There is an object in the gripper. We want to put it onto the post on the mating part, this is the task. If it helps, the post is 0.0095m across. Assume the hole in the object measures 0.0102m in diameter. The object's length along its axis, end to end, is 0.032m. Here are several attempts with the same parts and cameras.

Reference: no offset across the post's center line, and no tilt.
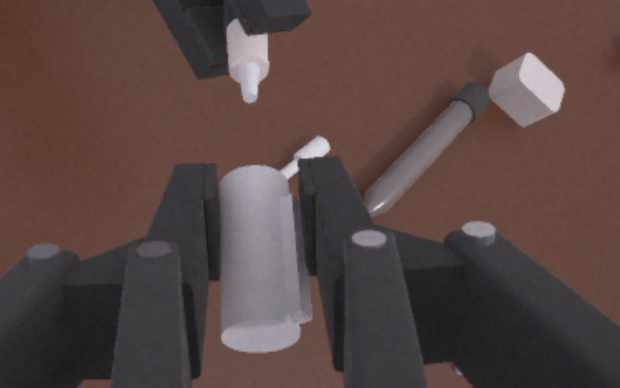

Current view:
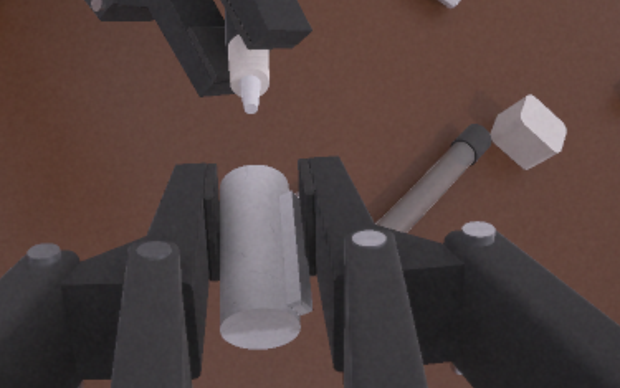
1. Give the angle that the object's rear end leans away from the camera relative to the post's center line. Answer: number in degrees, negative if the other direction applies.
0
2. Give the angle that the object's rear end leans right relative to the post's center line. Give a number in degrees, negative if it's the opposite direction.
0
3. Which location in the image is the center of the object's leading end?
(254, 187)
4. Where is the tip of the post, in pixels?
(251, 108)
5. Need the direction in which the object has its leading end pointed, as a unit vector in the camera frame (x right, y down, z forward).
[-0.01, -0.63, 0.78]
